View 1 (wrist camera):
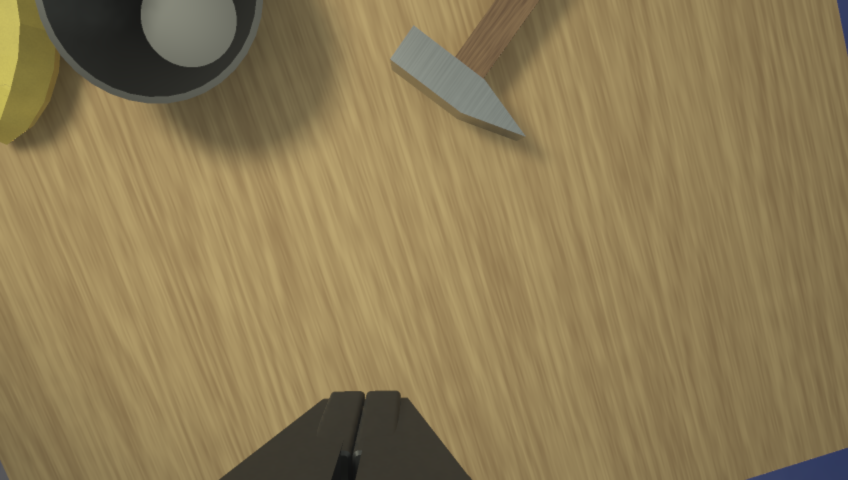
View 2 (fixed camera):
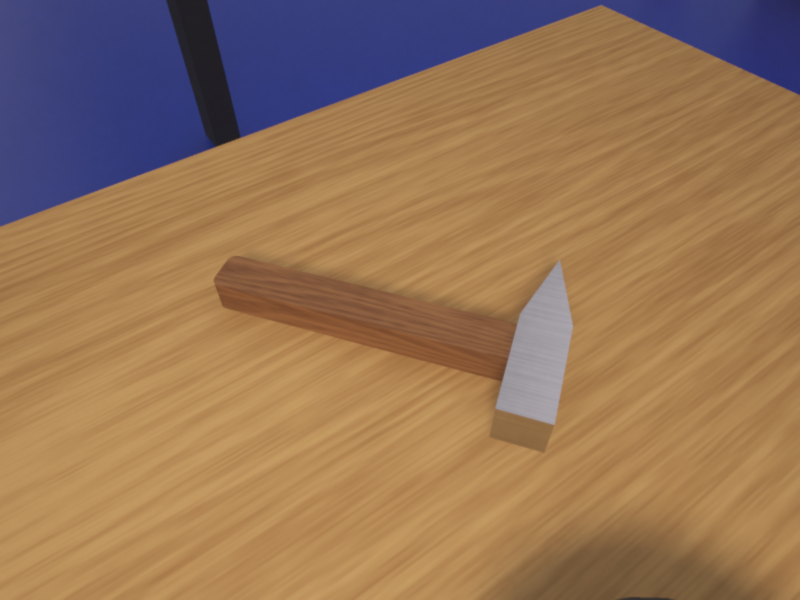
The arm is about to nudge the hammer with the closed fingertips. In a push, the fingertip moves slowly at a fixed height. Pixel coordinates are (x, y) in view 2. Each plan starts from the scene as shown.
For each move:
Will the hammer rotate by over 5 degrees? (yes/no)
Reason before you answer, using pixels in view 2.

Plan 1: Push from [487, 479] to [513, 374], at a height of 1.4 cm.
Center of mass: [518, 356]
The line of the push goes through the center of mass.
That leaves almost no lever to turn it.
Answer: no

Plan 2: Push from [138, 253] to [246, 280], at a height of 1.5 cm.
Center of mass: [518, 356]
Looking along the push, its line passes 0.1 cm left of the center of mass.
That leaves almost no lever to turn it.
Answer: no
